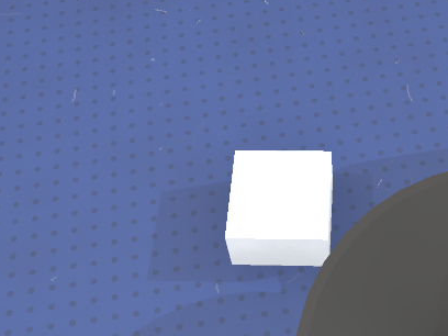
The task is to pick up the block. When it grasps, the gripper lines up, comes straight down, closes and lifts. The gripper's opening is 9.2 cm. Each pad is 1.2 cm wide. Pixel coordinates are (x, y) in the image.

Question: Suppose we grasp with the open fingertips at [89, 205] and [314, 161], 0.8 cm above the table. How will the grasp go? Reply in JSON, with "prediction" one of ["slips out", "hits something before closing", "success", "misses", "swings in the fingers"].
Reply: {"prediction": "hits something before closing"}
